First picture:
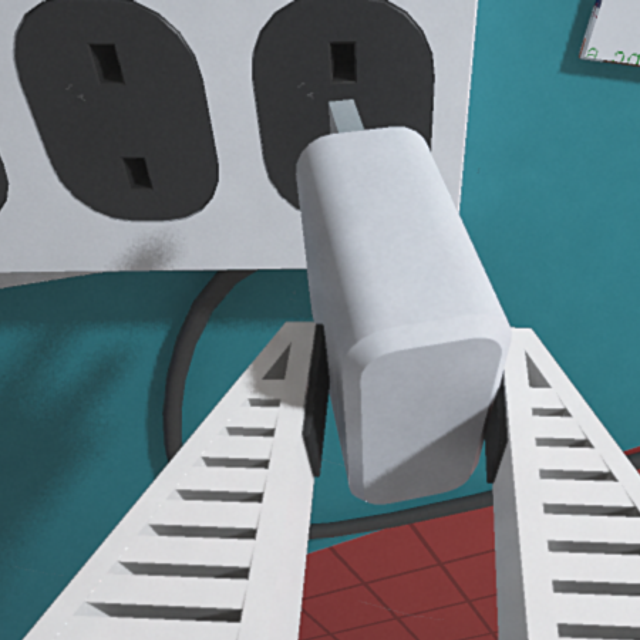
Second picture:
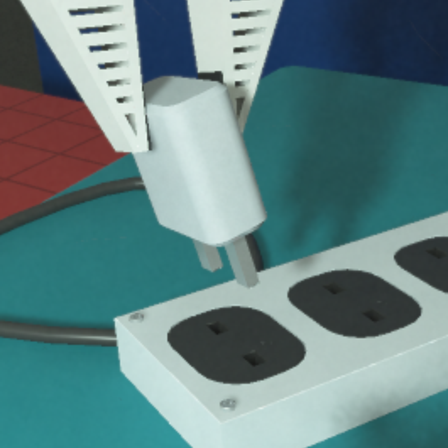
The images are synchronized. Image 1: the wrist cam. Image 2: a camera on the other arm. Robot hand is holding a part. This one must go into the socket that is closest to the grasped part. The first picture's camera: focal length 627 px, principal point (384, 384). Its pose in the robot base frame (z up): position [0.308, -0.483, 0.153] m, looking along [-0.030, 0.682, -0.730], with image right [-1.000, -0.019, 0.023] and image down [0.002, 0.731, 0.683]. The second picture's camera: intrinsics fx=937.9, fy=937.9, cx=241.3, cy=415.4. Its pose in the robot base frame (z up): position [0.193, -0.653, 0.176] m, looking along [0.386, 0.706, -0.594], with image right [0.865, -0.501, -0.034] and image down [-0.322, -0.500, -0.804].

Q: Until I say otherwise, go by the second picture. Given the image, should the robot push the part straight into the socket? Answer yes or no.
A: No. Tilt the part's back end 15.2° right and 3.6° towards the camera, pivoting on its leading end. Move the part 0.7 mm right and 0.8 mm towards the camera. Then slide it straight in.
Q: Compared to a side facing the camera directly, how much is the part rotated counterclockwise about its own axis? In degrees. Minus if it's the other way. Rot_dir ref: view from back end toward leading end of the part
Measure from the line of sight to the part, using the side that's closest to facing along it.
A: +22.8
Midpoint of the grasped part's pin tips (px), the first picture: (343, 174)
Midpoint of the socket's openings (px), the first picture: (345, 120)
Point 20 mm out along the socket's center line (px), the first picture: (342, 162)
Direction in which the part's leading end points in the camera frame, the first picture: [-0.22, -0.79, 0.58]
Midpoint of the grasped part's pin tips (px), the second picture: (230, 275)
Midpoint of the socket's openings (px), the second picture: (235, 342)
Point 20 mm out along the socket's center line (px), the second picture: (233, 285)
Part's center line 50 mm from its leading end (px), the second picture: (174, 113)
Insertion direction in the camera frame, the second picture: [0.03, 0.80, 0.59]
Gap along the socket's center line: 22.8 mm
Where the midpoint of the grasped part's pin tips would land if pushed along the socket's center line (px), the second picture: (233, 341)
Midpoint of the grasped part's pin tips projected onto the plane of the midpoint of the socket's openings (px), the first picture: (346, 125)
